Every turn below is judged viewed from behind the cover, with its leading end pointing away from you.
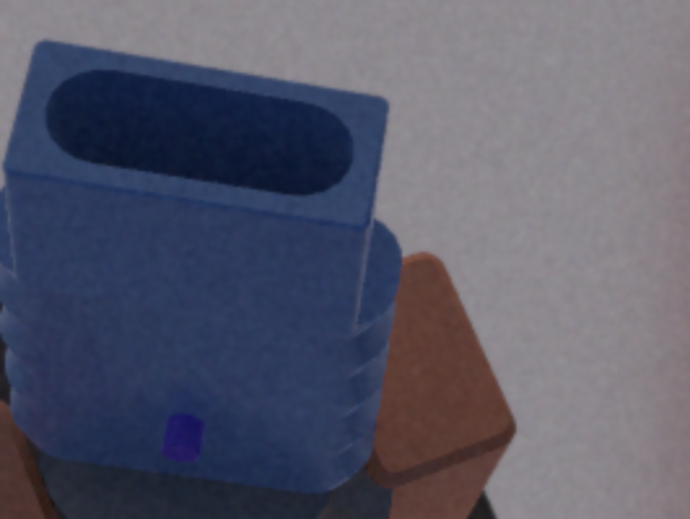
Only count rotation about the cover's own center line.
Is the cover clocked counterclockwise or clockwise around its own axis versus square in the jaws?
counterclockwise

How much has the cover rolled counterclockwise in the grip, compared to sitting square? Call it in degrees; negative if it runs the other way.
31
